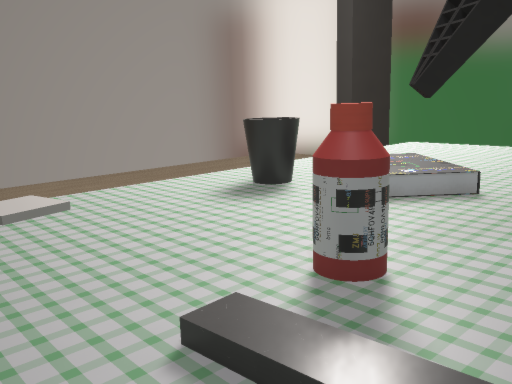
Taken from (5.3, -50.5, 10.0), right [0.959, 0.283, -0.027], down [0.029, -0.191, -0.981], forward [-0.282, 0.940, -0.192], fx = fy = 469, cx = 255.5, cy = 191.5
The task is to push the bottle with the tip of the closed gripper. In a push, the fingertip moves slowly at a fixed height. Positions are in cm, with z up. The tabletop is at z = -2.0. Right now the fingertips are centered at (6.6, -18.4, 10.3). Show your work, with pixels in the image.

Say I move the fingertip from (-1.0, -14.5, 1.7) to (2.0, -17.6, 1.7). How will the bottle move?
Center of mass: (350, 201)
Path: (311, 205) to (345, 216)
The push is 3.7 cm up, and the edge of the base is 2.6 cm past the center of mass.
Tipping takes table friction over about 0.7, and most tables have less.
Answer: It slides along, and stays upright.
